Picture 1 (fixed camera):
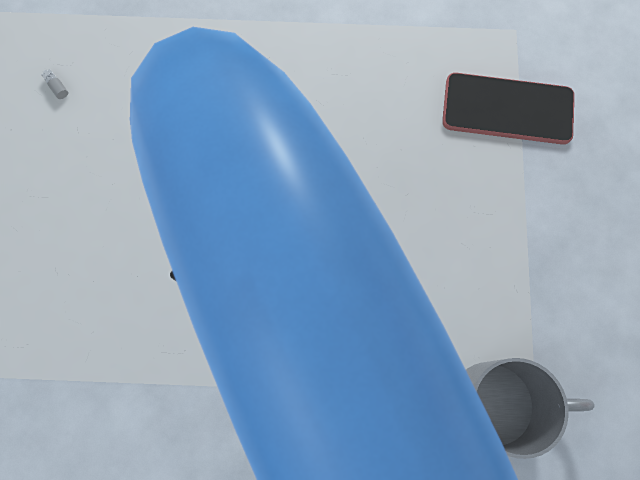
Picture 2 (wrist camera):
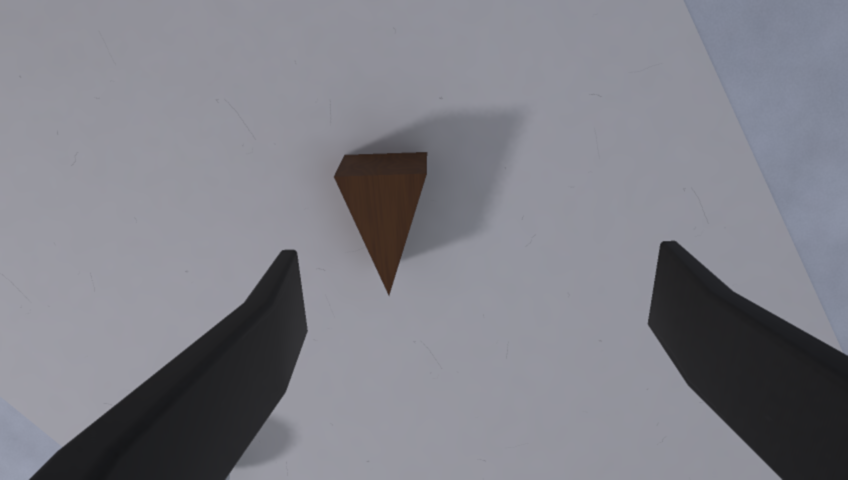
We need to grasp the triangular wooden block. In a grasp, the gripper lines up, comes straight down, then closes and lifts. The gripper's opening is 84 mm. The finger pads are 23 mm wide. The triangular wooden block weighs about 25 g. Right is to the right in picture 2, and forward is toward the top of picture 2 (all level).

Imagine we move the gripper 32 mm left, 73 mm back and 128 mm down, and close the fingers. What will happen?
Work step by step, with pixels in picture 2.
Open fingertips: (303, 291) and (470, 287)
Their height above the table: 19 mm
Way in: clear.
The fingers overlap it by 16 mm from their tips.
Width at the pads: 3 mm
Once gripped, the pads press on it about 20° from head-on.
Weight: about 25 g
Center of mass: (386, 204), 36 mm horizontally from the middle of where it's gripped
The pads can hold that.
Answer: It's held firmly, and lifts cleanly.

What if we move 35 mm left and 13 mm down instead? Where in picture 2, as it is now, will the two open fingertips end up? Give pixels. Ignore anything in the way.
(181, 268) and (502, 260)

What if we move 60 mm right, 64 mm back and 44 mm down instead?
(509, 387) and (746, 383)
